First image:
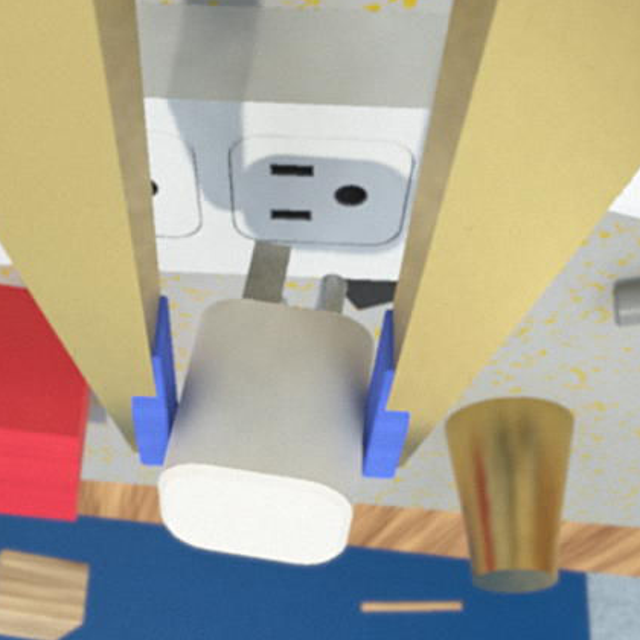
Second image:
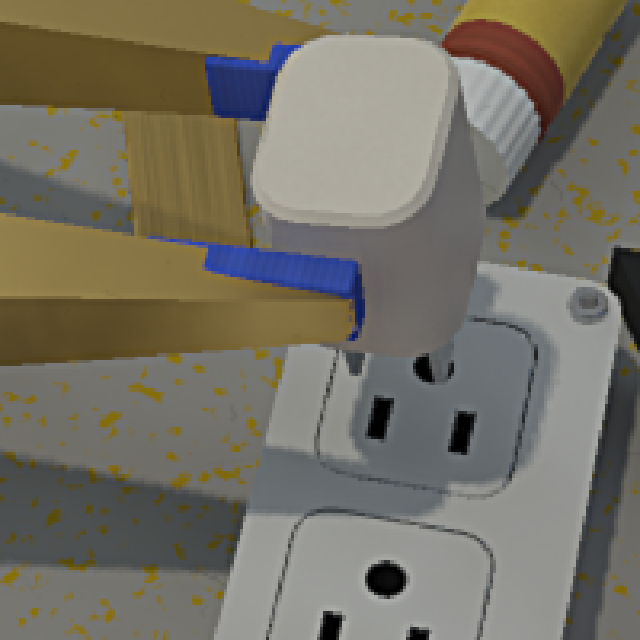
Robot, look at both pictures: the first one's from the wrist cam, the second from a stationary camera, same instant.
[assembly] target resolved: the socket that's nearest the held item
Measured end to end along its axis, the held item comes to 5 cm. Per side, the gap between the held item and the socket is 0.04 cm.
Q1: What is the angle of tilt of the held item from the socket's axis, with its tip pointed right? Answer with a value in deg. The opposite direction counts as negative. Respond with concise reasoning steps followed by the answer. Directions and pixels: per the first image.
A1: Tip at (300, 276)
50 mm back along its center line: (253, 519)
If it were straight, that would be at (289, 546)
The difference has a component of 35.7 px left
At about 6.48 px/mm, that's 35.7 / 6.48 = 5.5 mm
Its tail end leans asin(5.5 / 50) = 6° that way, so its tip points right
Answer: 6
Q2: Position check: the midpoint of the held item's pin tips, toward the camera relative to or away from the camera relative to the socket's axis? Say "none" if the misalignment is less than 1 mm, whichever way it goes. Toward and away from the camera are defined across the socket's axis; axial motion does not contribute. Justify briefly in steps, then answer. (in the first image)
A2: The first image: tip at (300, 276), socket at (319, 194)
The second image: tip at (409, 331), socket at (426, 398)
Let g be the gap along the axis, d the offset away from the first image's camera, and s the offset to the right in the first image
s ≈ -2.7 mm
In the first image it looks 13.7 mm out along the axis: 0.79 g + 0.62 d + 0.01 s = 13.7
In the second image it looks -3.5 mm across the axis (right is positive): 1.0 d + 0.09 s = -3.5
Solving: g = 19.9 mm, d = -3.3 mm
Answer: Toward
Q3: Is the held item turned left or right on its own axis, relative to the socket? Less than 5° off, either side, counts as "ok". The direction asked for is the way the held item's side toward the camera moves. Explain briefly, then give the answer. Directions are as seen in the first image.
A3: Across its tip, its midline runs from (254, 269) to (346, 283)
Matched to the socket, that would run from (254, 270) to (347, 282)
So it's rolled about 2° right
Answer: ok
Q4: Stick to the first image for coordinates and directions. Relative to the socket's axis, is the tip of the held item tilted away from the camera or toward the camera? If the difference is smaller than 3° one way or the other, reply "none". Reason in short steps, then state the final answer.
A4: If it were straight, the held item would be seen about 56° from end-on
It's seen about 46° from end-on
Its tail end leans 56 - 46 = 10° toward the camera, so its tip points away from the camera
Answer: Away
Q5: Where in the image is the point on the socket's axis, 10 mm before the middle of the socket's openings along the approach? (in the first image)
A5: (317, 240)
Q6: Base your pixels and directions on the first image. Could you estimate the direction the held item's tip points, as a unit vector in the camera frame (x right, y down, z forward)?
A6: [0.15, -0.85, 0.50]
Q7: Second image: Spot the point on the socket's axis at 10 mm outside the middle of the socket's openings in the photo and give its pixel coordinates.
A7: (431, 359)
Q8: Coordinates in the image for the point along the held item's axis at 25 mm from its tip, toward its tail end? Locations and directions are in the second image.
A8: (383, 235)
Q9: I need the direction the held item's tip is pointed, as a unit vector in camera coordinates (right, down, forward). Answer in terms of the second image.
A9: [0.22, 0.36, 0.91]
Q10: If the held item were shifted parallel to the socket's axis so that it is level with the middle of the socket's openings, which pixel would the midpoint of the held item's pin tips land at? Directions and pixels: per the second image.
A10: (402, 409)
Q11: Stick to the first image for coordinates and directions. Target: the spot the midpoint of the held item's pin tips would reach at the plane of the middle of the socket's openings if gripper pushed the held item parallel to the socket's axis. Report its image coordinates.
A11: (304, 182)
